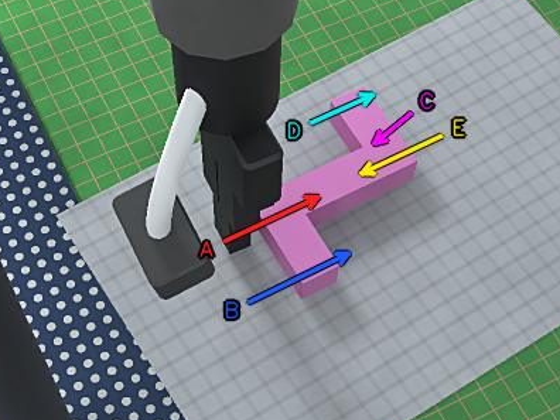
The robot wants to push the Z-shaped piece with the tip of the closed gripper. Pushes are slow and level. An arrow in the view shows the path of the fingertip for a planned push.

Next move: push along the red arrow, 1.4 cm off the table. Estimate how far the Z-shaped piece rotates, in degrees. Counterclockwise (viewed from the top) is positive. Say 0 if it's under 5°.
0
